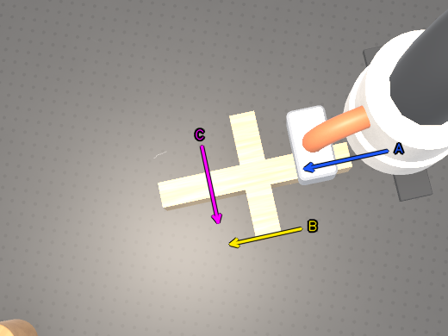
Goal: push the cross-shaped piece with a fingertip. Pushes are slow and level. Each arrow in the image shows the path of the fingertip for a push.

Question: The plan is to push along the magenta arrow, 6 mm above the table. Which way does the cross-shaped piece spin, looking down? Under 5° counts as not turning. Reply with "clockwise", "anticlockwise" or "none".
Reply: anticlockwise

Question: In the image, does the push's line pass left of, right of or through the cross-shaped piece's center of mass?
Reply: Left of it

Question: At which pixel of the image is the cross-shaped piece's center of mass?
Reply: (255, 177)

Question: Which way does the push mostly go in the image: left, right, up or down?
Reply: down

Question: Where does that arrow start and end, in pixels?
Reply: From (201, 146) to (218, 222)
